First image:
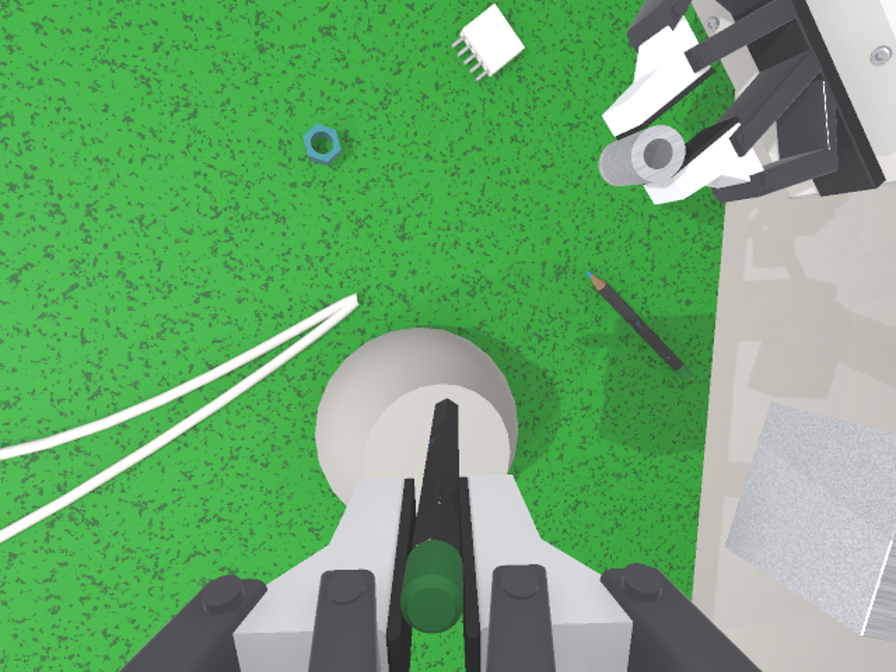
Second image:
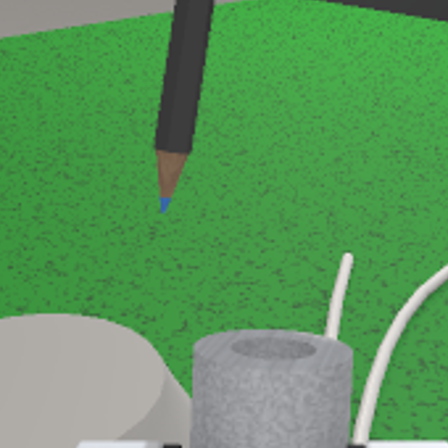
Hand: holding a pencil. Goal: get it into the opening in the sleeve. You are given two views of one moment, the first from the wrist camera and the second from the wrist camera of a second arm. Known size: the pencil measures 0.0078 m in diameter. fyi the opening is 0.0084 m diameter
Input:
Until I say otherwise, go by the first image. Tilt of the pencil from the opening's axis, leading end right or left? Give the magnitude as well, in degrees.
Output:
1° right
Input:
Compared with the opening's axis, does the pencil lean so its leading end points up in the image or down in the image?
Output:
Down
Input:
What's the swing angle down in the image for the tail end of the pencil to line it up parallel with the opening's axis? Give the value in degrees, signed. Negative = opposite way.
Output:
8
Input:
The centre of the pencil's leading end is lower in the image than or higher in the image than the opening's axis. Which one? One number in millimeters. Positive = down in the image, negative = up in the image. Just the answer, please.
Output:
74.4
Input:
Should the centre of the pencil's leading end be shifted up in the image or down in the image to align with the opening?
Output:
Up
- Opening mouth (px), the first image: (658, 153)
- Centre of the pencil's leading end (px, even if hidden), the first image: (447, 399)
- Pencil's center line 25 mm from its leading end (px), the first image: (445, 424)
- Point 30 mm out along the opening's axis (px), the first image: (714, 139)
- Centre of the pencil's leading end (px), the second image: (163, 212)
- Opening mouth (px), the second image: (273, 348)
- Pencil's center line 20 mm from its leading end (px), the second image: (178, 113)
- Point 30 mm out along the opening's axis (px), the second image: (287, 37)
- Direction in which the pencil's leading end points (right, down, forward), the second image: [-0.16, 0.98, 0.11]
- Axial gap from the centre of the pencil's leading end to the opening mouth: 2.5 mm
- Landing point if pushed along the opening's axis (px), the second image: (162, 224)
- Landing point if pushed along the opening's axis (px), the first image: (447, 396)
